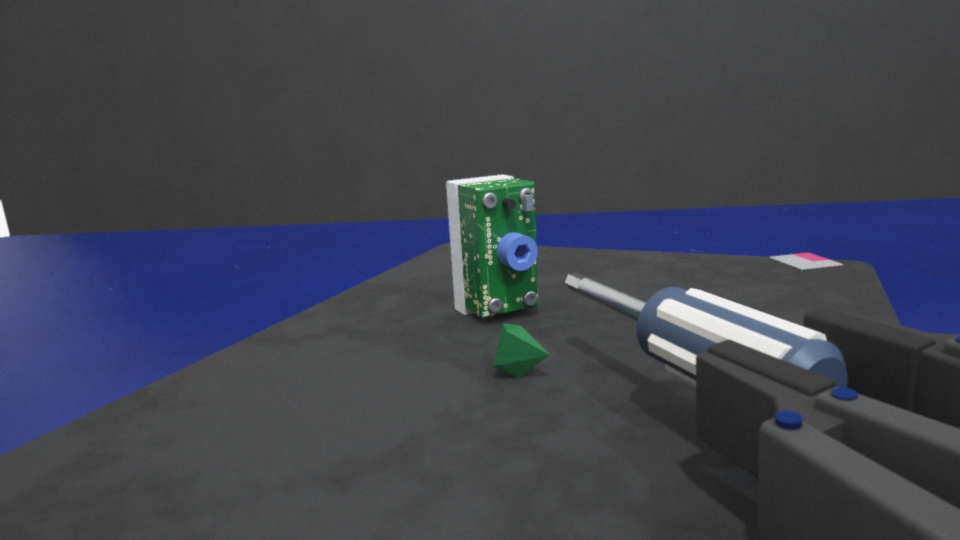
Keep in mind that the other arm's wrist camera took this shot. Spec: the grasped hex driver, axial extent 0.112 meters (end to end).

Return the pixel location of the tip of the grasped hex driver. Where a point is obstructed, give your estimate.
(572, 280)
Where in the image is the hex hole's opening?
(522, 253)
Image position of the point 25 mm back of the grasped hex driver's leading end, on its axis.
(609, 297)
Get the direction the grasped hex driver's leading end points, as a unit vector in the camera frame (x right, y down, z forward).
[-0.40, -0.22, 0.89]
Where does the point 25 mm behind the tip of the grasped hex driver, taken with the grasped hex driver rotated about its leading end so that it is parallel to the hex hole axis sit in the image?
(611, 296)
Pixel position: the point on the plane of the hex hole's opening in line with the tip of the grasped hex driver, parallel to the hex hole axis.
(526, 262)
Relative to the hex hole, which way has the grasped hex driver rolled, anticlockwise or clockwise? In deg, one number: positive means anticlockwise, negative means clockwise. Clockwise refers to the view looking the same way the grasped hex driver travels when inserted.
+3
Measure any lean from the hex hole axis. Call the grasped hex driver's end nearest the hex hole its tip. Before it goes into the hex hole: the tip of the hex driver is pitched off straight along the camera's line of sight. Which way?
Away from the lens
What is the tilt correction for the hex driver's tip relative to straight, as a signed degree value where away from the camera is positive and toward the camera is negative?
-2°
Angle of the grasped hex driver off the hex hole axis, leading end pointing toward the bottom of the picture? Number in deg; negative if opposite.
-1
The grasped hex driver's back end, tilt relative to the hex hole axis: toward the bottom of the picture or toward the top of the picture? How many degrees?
down, 1 deg
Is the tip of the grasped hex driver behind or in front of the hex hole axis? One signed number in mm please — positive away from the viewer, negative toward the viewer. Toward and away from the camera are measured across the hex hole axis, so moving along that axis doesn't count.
+4
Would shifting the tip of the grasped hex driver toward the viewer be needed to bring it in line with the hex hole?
yes
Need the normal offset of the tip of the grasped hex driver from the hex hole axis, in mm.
5 mm
